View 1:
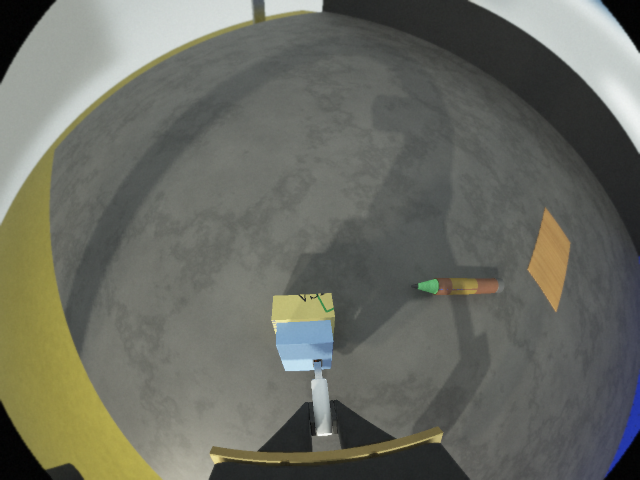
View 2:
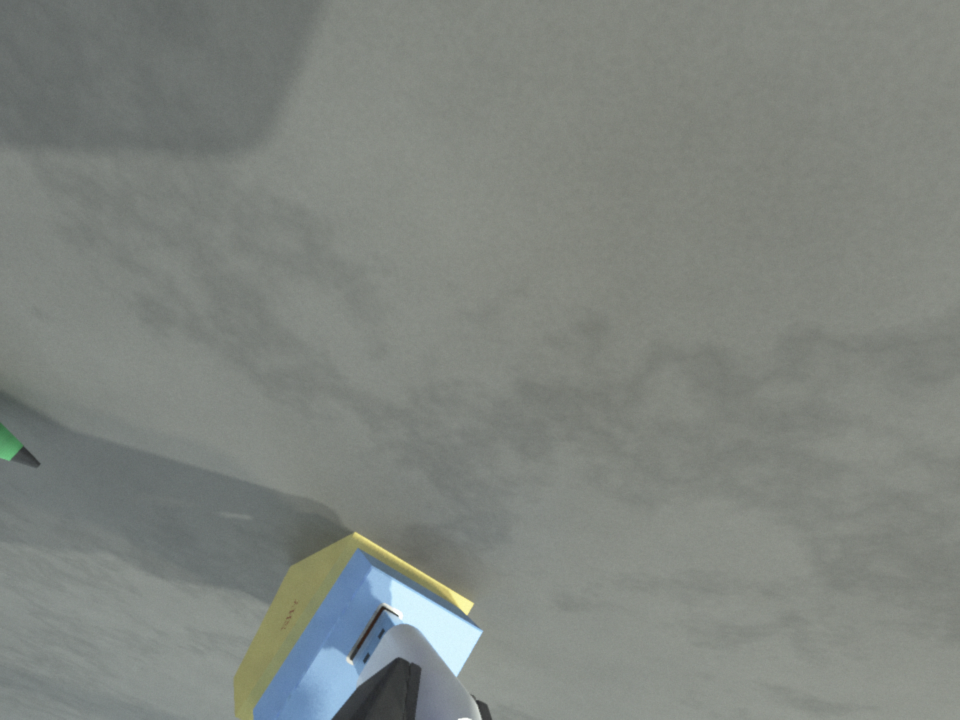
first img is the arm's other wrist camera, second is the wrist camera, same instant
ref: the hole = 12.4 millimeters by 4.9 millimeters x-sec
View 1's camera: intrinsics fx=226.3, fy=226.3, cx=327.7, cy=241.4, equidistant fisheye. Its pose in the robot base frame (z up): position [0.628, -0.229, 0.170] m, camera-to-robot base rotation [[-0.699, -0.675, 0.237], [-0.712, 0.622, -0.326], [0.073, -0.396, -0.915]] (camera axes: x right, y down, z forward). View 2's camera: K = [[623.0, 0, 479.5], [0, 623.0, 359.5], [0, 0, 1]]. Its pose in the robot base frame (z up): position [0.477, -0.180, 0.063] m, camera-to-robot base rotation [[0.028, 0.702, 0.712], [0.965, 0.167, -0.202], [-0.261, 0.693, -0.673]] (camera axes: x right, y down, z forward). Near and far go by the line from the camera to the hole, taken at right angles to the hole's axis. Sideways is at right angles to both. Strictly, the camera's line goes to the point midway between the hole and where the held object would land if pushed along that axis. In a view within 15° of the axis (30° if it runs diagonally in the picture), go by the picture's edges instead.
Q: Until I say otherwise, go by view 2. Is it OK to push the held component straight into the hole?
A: Yes. It's lined up and straight, so push it straight in.

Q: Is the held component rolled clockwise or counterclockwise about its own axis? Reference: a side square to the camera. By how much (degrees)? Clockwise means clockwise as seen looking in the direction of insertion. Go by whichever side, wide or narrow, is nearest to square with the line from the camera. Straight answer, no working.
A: 27° counterclockwise
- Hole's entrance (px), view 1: [317, 363]
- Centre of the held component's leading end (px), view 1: [317, 365]
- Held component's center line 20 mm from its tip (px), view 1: [320, 394]
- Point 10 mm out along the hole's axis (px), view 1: [318, 377]
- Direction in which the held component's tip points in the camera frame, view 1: [-0.11, -0.59, 0.80]
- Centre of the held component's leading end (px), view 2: [376, 639]
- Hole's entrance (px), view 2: [374, 636]
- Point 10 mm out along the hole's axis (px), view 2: [386, 656]
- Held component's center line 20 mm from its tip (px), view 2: [401, 683]
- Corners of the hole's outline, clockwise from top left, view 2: [382, 605], [400, 615], [367, 669], [348, 659]
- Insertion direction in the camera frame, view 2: [-0.38, 0.02, 0.92]
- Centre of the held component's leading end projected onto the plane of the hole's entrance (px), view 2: [375, 637]
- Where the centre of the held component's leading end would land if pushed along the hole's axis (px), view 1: [317, 363]
